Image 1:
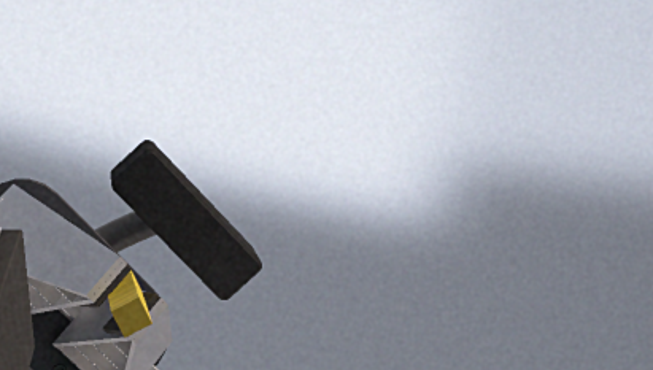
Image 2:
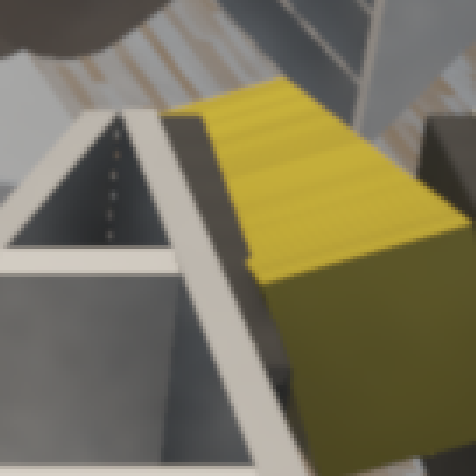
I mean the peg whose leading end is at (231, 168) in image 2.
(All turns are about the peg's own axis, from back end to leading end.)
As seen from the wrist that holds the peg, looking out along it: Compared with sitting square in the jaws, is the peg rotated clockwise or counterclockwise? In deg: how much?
17° counterclockwise
